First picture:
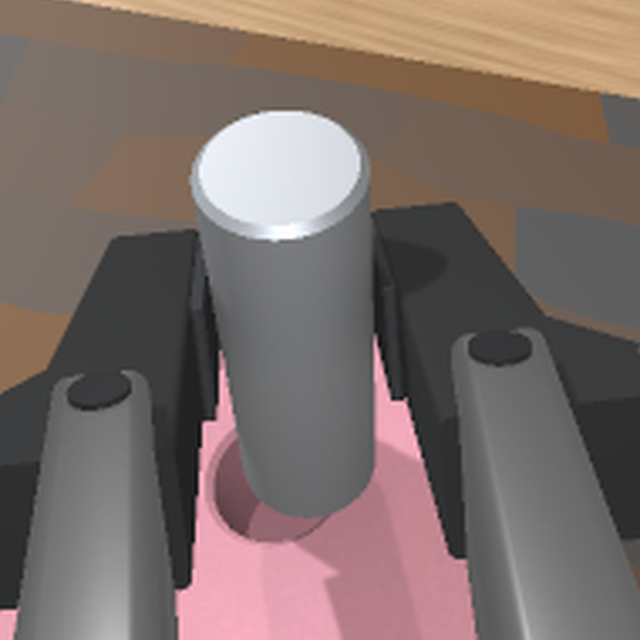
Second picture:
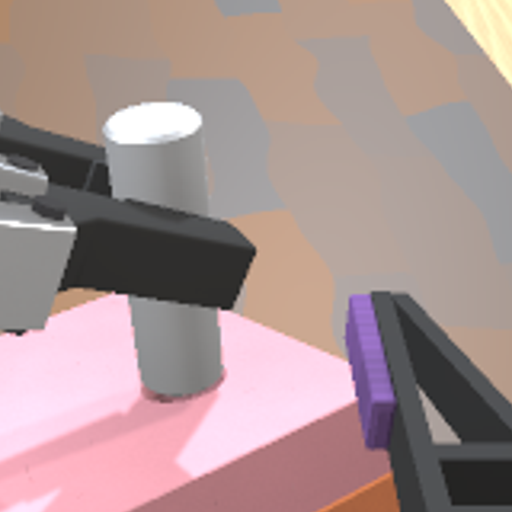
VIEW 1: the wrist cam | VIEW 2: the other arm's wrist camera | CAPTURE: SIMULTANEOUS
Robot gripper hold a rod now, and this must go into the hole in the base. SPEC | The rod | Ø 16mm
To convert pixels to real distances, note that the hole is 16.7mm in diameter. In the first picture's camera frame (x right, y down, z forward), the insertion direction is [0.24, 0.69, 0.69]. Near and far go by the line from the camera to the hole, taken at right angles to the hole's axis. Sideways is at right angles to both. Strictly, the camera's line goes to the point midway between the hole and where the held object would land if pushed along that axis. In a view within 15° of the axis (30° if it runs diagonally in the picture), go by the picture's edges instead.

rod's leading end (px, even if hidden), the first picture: [309, 458]
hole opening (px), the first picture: [275, 474]
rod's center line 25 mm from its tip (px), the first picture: [296, 334]
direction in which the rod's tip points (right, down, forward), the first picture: [0.06, 0.72, 0.69]
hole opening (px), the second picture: [181, 379]
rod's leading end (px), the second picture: [181, 373]
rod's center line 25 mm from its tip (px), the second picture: [168, 257]
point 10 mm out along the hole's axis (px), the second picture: [172, 333]
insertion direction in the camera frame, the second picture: [0.16, 0.88, 0.44]
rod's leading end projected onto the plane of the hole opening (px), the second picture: [184, 391]
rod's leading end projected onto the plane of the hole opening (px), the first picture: [316, 473]
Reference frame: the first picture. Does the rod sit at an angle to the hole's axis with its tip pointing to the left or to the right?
left
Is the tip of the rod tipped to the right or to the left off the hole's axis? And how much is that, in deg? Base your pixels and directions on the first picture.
10° left
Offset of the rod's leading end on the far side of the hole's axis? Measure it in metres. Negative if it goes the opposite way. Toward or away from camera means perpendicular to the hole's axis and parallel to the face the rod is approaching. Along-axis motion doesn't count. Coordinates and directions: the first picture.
-0.0027
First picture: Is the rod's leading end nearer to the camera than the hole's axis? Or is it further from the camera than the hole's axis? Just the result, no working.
nearer
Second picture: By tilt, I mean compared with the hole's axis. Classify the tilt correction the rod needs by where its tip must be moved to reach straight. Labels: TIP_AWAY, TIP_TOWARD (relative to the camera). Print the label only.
TIP_TOWARD
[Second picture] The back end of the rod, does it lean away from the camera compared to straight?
No
